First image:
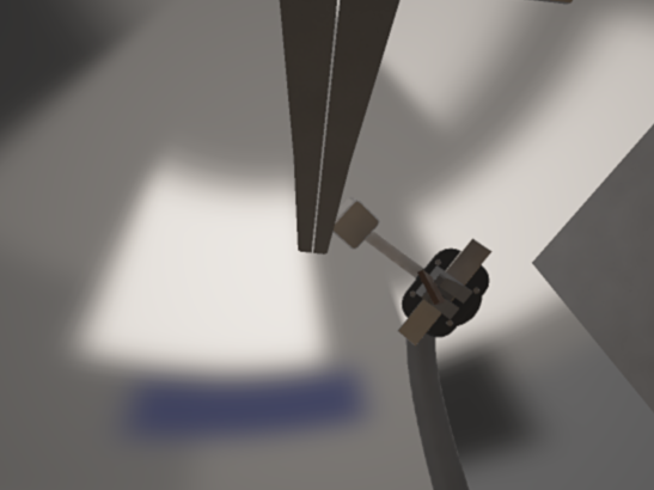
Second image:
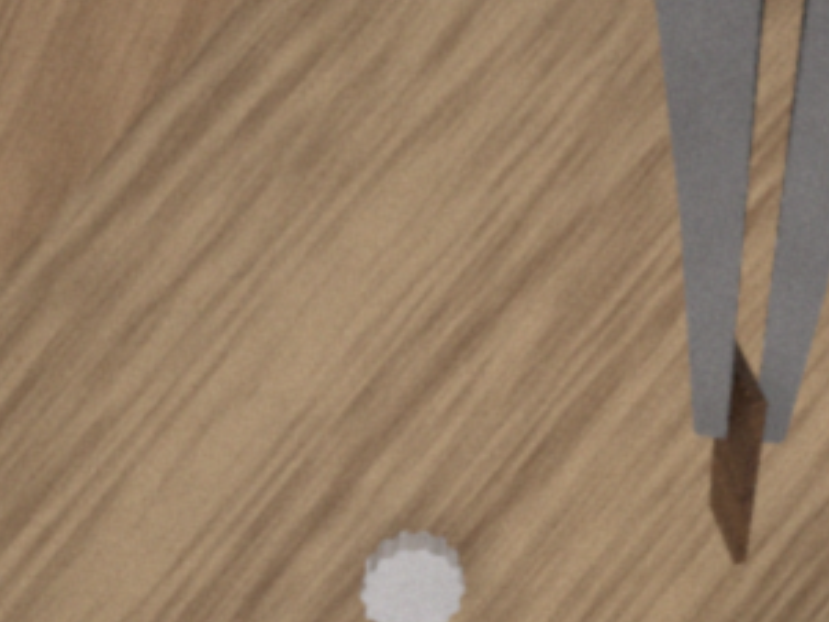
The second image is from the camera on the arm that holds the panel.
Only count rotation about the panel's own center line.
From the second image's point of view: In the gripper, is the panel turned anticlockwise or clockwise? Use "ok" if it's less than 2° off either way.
Anticlockwise
